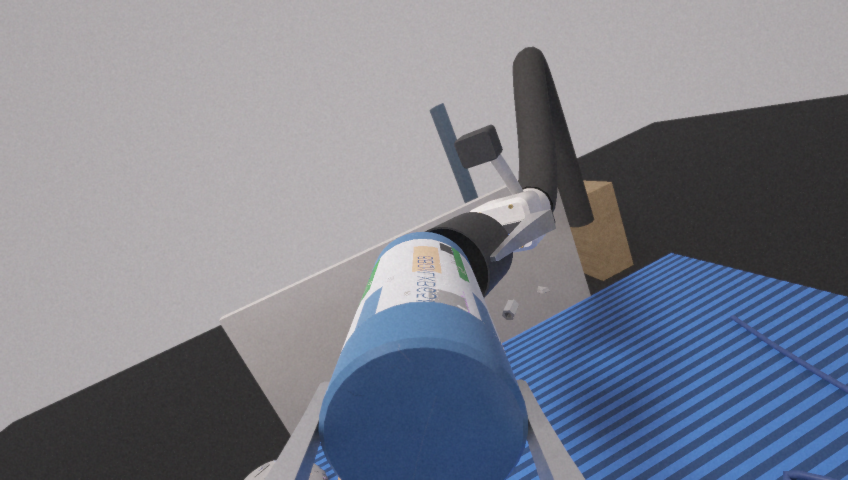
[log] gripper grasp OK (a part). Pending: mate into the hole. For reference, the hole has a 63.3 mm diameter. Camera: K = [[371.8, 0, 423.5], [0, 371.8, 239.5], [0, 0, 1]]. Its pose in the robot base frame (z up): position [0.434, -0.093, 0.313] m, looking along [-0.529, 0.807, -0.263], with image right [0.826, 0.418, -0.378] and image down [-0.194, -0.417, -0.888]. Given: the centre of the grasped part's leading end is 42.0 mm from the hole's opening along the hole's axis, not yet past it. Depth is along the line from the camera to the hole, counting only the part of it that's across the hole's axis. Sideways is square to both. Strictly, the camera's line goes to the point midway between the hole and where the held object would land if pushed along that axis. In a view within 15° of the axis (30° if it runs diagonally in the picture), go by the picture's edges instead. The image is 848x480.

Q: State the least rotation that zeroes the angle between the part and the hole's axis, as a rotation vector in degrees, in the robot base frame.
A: [-8, -5, -28]
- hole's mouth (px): (446, 270)
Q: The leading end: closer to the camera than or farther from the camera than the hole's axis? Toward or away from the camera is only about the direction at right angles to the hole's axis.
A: closer
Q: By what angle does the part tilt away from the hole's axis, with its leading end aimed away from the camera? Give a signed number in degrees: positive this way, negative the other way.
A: 24
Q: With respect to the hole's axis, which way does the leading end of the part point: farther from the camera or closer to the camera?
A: farther
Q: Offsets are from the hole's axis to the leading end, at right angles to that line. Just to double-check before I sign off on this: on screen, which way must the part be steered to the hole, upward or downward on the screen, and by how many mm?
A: Downward, 5 mm
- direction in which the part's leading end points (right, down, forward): [-0.01, -0.25, 0.97]
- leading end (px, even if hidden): (422, 279)
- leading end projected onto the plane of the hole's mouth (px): (450, 259)
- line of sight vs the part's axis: 21°
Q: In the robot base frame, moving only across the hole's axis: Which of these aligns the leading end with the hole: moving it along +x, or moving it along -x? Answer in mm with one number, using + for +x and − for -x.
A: -6
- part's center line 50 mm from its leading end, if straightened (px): (375, 312)
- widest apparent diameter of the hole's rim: 87 px
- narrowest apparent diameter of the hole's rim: 73 px
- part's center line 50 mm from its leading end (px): (422, 315)
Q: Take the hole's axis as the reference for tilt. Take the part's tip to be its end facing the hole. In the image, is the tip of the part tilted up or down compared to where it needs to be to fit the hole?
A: up
